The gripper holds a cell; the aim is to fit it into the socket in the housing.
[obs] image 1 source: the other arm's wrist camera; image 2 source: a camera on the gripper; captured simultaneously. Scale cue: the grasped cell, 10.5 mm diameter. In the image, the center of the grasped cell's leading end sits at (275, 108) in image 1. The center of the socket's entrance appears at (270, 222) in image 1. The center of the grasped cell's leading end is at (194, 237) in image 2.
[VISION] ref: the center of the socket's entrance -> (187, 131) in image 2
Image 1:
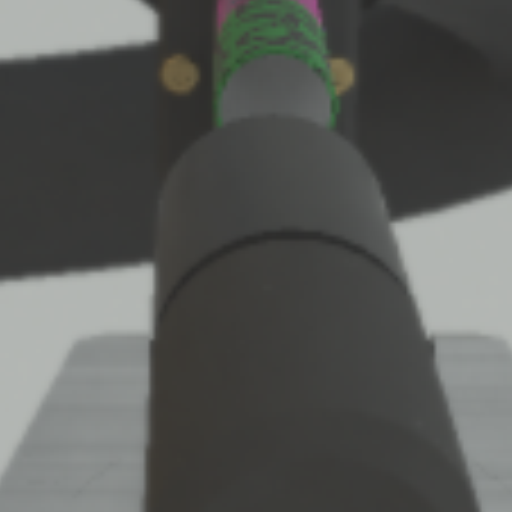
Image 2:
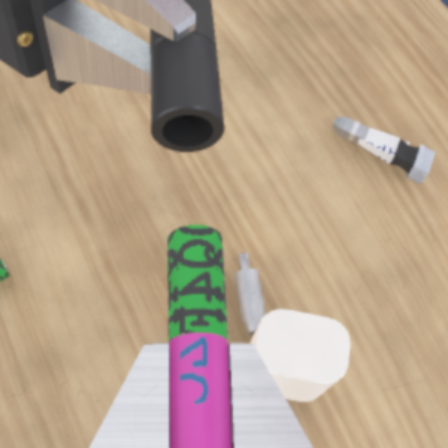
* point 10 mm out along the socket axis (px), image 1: (264, 177)
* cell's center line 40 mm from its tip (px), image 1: (267, 6)
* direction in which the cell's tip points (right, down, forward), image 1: [-0.03, 0.39, -0.92]
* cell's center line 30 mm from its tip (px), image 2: (199, 390)
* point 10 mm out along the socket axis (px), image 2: (189, 168)
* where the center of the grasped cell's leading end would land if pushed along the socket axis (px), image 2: (189, 126)
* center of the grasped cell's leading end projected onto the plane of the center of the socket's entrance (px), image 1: (294, 217)

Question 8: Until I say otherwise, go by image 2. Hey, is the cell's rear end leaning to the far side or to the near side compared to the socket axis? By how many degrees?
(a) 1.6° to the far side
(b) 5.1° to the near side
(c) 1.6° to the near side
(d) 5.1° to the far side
c

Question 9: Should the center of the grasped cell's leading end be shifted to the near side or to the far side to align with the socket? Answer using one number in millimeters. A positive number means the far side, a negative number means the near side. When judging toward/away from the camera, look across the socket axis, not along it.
+1.6

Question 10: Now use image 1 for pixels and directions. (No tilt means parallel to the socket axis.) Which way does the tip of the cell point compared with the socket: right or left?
Left

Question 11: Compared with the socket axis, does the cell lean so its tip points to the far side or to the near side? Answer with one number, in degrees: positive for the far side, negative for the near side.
-0.5
